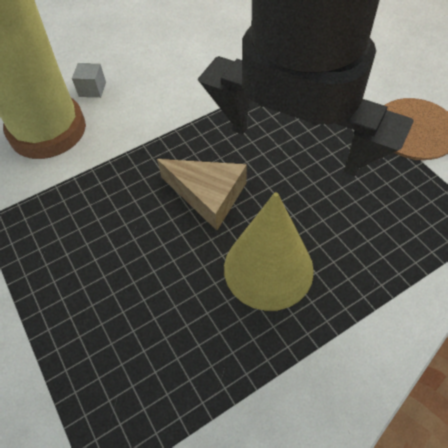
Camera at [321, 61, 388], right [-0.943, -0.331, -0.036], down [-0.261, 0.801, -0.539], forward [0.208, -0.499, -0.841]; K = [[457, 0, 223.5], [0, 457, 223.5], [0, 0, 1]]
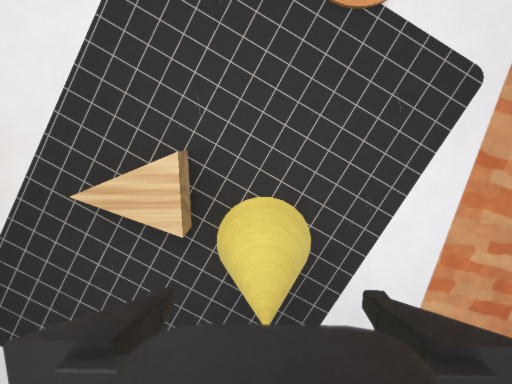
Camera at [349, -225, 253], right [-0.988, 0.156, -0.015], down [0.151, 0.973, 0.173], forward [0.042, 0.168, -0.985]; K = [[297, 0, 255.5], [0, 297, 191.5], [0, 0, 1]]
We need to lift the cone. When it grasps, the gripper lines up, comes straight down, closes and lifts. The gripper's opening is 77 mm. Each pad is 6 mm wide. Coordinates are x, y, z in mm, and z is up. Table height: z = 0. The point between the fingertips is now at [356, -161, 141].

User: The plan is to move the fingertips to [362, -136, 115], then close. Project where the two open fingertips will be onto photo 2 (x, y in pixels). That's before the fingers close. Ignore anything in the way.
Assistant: [188, 318] and [339, 320]

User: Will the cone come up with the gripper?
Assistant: Yes

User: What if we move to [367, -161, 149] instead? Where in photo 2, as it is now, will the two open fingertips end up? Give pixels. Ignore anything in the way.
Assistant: [140, 312] and [341, 315]

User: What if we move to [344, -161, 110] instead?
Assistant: [214, 262] and [364, 264]

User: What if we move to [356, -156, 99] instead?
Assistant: [197, 265] and [337, 267]

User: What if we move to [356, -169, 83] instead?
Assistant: [199, 234] and [328, 235]

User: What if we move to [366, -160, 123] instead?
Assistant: [165, 283] and [328, 285]

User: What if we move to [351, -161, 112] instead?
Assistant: [200, 266] and [353, 268]

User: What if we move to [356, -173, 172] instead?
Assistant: [136, 314] and [393, 317]
